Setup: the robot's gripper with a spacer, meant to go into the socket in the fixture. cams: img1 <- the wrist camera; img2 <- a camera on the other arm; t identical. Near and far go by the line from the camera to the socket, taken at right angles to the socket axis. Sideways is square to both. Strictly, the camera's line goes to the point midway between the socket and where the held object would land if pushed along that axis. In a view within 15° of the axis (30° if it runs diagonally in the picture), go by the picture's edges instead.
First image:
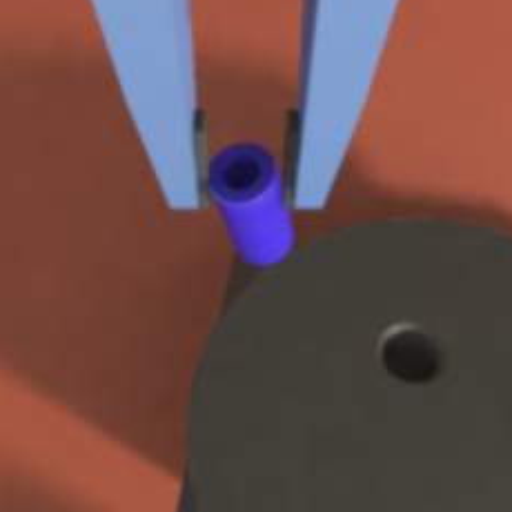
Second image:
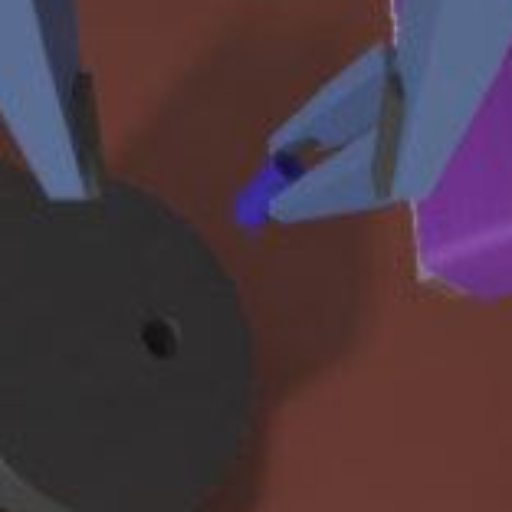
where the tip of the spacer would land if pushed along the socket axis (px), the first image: x=261, y=316
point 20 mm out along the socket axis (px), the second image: x=196, y=320
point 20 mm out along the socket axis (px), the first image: x=431, y=313
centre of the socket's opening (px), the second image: x=161, y=336
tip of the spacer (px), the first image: x=263, y=237
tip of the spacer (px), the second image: x=248, y=213
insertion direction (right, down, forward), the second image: [-0.64, 0.24, 0.73]
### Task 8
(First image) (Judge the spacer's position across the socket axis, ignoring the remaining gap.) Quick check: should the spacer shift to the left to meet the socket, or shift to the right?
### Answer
It should shift to the right.
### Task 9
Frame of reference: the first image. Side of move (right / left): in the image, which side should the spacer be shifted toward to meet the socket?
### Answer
Right
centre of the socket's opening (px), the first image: x=412, y=353
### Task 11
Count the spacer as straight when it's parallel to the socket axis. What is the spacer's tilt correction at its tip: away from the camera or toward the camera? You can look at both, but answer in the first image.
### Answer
The tip needs 13° toward the camera.
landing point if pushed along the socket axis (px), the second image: x=188, y=246
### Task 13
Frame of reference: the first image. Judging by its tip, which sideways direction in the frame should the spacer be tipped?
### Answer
Left
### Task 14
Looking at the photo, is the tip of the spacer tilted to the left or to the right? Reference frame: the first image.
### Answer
To the right.
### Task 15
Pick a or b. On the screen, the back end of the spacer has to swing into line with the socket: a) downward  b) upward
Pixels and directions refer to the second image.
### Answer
a
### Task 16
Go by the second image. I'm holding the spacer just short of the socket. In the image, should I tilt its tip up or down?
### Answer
Up
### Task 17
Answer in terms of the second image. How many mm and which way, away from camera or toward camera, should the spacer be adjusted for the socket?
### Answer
30.9 mm toward the camera.
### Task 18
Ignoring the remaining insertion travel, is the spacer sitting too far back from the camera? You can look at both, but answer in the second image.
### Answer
Yes.
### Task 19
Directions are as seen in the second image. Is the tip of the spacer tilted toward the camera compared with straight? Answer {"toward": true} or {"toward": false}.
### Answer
{"toward": false}
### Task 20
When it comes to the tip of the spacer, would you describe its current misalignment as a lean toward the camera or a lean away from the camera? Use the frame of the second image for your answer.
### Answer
Away
